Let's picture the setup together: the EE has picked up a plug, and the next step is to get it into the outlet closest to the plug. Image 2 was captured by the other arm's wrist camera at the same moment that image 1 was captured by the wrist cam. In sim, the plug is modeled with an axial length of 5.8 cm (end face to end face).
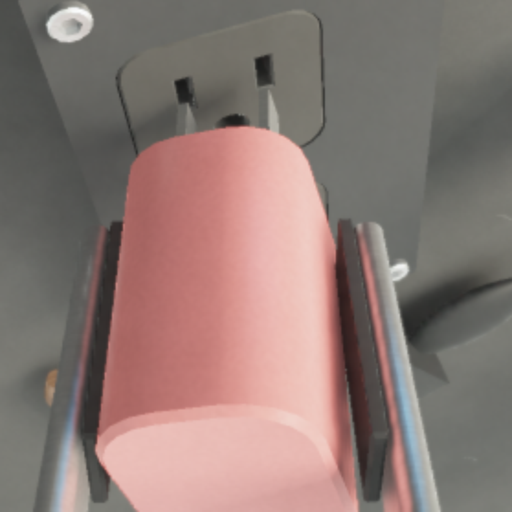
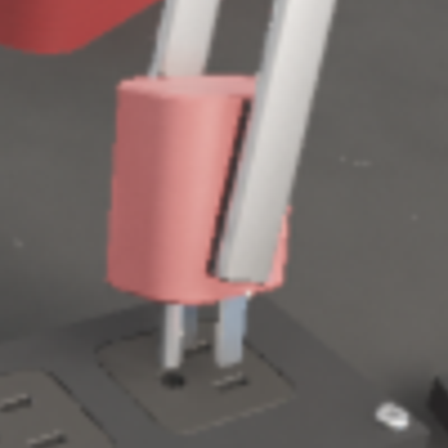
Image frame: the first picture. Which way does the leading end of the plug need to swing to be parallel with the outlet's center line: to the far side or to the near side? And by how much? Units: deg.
Near side, 10°
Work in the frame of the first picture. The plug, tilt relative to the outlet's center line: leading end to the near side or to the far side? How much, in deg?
Far side, 10°
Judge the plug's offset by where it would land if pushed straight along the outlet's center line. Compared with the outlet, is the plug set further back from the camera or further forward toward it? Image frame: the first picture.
Further back
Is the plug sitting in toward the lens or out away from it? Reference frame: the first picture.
out
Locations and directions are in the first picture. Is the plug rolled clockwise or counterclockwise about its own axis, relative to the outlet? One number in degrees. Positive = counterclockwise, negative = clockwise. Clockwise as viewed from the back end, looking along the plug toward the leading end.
9
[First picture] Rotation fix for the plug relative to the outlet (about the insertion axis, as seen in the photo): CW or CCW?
CW
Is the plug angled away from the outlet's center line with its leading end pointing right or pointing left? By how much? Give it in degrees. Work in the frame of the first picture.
Right, 15°
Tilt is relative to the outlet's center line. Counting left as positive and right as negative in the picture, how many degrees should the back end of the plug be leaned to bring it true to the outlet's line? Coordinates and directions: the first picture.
-15°
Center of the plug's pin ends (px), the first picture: [237, 131]
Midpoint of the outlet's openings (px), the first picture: [227, 104]
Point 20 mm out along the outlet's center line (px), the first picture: [265, 206]
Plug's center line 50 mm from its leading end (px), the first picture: [233, 433]
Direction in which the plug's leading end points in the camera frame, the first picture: [0.04, -0.67, 0.74]
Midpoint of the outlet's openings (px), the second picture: [193, 372]
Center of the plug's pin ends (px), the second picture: [187, 360]
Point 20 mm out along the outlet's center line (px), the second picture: [207, 292]
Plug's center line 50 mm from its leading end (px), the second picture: [206, 122]
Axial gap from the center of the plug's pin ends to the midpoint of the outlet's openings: 0.004 m
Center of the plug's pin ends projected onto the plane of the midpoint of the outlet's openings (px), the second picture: [185, 375]
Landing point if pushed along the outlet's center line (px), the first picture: [230, 113]
